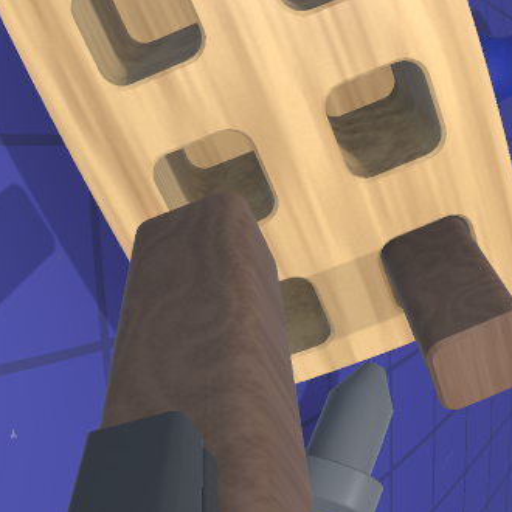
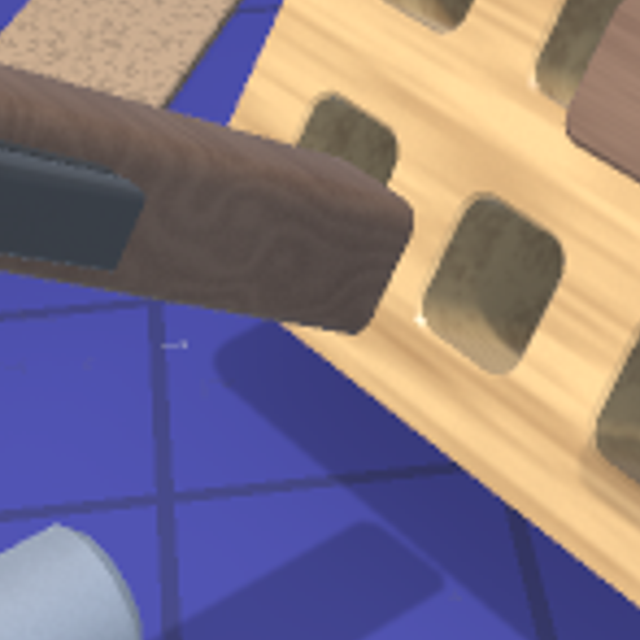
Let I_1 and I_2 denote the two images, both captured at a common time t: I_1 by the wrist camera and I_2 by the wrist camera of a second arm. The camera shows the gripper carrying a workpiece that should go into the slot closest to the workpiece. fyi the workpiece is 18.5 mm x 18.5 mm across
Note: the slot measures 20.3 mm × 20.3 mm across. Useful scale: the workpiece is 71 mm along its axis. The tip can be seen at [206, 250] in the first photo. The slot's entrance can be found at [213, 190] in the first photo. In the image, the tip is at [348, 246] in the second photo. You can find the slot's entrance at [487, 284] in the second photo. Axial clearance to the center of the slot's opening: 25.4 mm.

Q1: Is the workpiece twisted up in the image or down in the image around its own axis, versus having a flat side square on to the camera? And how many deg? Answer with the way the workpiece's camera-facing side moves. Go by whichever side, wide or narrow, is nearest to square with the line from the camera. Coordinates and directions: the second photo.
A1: 16 degrees down
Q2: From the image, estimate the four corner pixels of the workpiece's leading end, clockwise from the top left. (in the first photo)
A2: [135, 226], [235, 188], [275, 271], [181, 305]
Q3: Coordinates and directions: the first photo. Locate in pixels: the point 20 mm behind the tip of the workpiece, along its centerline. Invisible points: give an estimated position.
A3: [206, 332]
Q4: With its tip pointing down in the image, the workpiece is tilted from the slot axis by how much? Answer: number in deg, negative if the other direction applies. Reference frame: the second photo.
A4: -1
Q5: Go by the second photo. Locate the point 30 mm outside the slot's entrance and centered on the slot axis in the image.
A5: [332, 246]
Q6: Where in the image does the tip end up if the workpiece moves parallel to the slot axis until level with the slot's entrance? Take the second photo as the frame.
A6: [478, 279]
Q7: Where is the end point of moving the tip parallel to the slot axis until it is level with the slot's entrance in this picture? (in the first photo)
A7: [209, 182]
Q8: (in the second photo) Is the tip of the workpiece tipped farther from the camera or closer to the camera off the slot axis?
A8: farther
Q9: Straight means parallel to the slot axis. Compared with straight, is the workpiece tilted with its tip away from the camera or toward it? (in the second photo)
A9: It's tilted with its tip away from the camera.
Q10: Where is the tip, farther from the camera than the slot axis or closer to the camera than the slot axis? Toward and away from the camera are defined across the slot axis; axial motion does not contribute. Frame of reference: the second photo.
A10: farther
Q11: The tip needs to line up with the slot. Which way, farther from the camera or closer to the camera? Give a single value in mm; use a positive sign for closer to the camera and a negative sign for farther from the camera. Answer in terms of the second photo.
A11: +1.8
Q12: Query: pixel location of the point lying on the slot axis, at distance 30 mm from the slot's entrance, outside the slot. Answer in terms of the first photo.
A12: [211, 274]
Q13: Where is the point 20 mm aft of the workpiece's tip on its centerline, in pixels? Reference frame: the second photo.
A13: [236, 220]
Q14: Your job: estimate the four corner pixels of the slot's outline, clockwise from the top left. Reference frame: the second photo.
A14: [472, 185], [571, 250], [503, 386], [409, 317]
